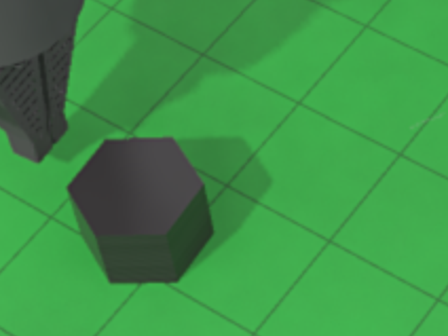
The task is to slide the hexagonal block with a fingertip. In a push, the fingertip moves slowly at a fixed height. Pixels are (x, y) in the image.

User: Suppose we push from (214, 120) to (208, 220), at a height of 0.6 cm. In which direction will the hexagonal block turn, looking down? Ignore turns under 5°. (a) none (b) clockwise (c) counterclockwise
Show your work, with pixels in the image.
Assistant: In the image, it goes mostly down.
The center of mass is at (141, 210). Projected to the push's height, it's at (145, 225).
The push's line passes right of the center of mass.
Pushing down, right of the center of mass, turns it clockwise.
Answer: b
